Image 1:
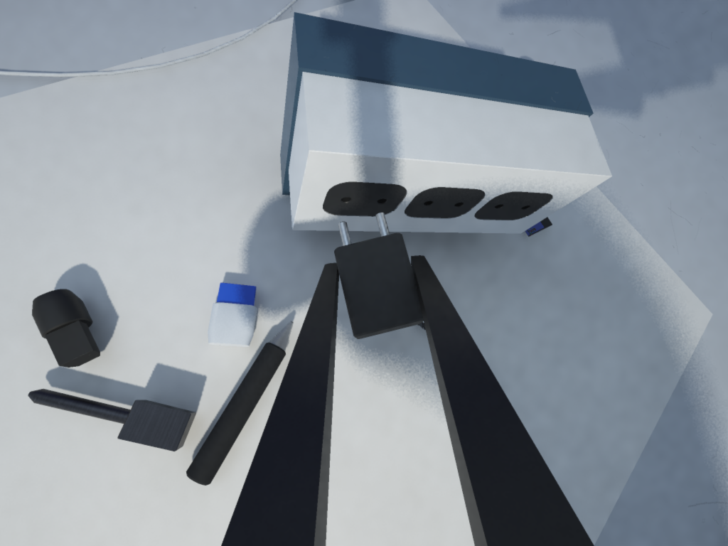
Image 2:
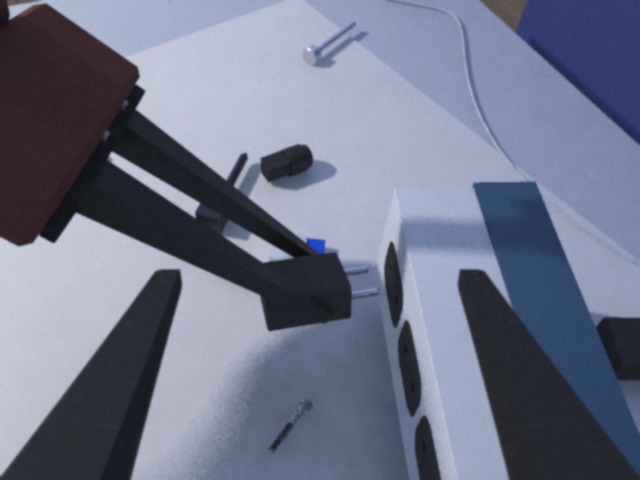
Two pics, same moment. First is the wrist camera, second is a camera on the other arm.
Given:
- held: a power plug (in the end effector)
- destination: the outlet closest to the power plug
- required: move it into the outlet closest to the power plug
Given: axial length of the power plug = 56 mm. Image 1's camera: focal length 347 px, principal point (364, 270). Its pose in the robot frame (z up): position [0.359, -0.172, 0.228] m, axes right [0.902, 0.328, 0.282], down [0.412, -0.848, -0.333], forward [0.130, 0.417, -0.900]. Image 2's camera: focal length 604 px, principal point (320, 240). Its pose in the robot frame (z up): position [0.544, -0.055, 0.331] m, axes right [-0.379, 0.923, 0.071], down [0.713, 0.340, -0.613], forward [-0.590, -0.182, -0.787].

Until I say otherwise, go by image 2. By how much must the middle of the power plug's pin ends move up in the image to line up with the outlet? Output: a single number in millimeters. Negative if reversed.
-2.7
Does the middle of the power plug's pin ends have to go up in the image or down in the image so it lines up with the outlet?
Down
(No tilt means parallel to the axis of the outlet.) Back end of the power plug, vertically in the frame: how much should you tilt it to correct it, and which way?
7°, up
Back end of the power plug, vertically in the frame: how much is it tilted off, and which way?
7°, down
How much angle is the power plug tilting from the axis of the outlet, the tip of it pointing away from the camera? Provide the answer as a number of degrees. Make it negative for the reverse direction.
3
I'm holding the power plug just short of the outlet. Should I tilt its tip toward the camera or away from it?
Toward the camera.
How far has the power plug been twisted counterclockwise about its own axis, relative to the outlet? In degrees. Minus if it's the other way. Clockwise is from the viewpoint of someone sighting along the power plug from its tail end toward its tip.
20
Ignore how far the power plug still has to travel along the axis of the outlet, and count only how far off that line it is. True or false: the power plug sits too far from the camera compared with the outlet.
True
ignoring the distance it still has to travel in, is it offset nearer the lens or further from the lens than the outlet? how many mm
further from the lens, 1.5 mm
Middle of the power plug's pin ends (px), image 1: (360, 218)
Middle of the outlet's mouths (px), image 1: (364, 200)
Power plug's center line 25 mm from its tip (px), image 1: (373, 265)
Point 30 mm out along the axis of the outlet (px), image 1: (371, 256)
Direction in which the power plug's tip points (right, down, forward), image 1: [-0.24, -0.94, 0.25]
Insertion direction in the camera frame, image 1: [-0.12, -0.94, 0.31]
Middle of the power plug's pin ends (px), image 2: (372, 279)
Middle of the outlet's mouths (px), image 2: (393, 284)
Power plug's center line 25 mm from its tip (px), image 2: (324, 287)
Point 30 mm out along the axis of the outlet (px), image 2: (333, 286)
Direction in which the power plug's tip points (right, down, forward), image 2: [0.98, -0.14, 0.17]
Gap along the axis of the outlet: 10.0 mm
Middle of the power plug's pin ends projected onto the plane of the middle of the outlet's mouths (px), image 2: (392, 279)
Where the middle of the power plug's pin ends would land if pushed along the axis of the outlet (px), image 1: (358, 200)
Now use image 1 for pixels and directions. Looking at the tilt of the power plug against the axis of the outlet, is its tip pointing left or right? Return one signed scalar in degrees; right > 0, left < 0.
-7
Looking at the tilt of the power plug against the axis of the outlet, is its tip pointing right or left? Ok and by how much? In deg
7° left
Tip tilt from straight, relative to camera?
4° toward the camera.
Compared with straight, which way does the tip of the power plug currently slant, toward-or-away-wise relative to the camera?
Toward the camera
